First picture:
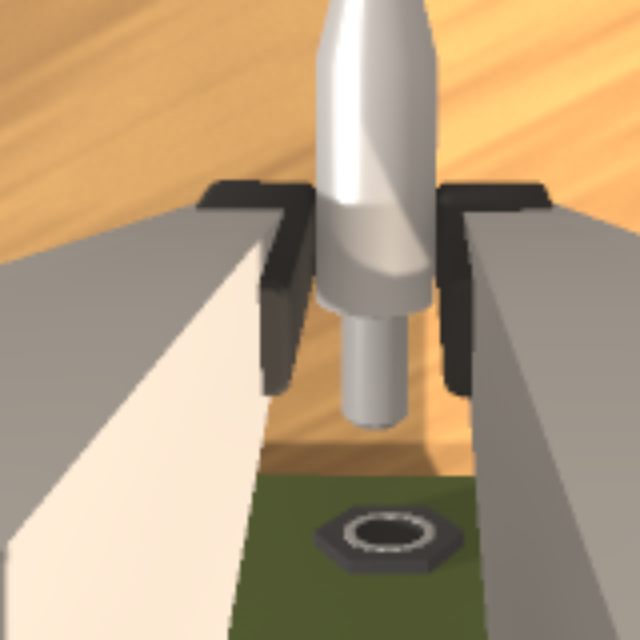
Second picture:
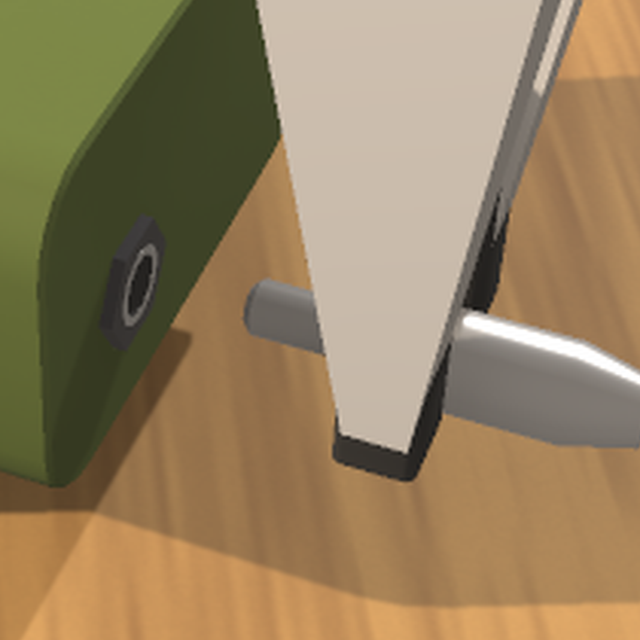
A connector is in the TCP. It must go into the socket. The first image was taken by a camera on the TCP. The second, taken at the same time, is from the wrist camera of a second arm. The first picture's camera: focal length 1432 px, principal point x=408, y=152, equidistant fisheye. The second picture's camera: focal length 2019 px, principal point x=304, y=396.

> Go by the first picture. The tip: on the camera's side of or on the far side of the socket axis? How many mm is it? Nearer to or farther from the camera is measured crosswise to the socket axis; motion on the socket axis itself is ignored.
0.5 mm to the camera's side
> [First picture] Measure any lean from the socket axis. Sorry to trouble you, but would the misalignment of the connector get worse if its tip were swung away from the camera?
Yes
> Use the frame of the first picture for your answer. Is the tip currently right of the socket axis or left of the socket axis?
Left
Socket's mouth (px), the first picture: x=389, y=531
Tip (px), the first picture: x=375, y=421
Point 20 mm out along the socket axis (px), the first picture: x=388, y=315
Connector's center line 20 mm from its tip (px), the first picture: x=376, y=193
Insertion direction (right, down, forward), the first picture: [0.00, 0.98, 0.18]
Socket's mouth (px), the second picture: x=139, y=285
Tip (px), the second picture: x=250, y=304
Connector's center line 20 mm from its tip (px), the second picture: x=455, y=361
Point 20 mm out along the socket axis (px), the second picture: x=340, y=343
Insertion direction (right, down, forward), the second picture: [-0.94, -0.28, 0.19]
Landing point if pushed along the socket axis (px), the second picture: x=144, y=273
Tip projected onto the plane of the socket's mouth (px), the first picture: x=376, y=534
